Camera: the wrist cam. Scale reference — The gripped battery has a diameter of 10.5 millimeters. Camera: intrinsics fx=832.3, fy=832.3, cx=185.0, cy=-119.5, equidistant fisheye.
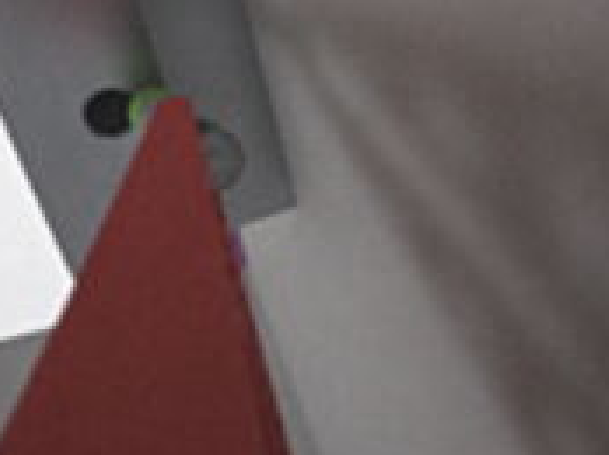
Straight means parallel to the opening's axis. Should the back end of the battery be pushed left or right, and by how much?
Left, 7°

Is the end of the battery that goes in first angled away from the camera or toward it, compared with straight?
away

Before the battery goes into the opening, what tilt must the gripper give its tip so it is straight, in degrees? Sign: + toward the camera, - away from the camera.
+15°

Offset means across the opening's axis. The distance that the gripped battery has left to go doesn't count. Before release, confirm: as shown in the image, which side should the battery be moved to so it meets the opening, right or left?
Left
